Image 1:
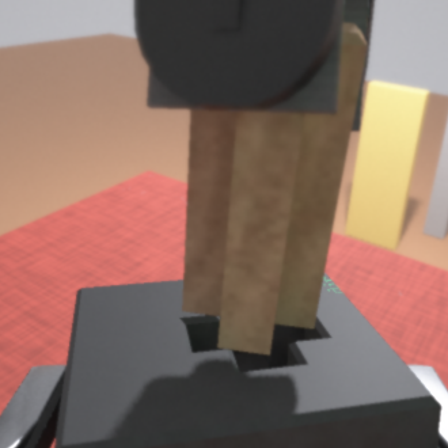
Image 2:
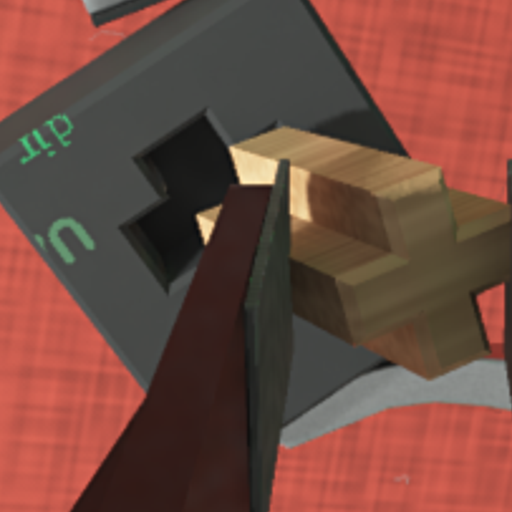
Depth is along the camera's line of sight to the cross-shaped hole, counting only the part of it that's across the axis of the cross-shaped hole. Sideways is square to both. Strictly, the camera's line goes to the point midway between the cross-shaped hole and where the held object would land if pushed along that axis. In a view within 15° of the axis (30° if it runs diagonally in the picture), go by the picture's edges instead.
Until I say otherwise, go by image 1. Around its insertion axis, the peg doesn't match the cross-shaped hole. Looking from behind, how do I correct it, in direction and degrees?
Counter-clockwise by 18°

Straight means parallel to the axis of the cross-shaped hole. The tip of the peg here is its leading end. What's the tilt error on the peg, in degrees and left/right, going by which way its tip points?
4° left

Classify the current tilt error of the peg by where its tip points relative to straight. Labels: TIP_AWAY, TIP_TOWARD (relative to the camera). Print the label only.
TIP_AWAY

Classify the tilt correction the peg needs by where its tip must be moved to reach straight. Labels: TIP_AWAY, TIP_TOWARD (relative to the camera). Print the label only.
TIP_TOWARD

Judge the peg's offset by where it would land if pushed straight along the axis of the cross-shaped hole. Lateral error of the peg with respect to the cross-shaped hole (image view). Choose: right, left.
Left

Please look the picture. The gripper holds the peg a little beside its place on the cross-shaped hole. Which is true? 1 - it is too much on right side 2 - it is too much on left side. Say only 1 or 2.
2

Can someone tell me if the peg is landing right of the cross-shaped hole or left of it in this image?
It's landing left of it.

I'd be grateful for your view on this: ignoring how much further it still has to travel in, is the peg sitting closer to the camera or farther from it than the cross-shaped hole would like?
closer

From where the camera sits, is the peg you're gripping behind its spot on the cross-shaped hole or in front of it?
In front

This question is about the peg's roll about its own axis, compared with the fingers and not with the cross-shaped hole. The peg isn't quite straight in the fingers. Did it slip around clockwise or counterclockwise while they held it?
It slipped around counterclockwise, 17 degrees.

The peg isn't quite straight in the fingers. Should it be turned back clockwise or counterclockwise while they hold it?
It should be turned back clockwise, 17 degrees.

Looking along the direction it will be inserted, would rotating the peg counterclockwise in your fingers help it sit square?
No
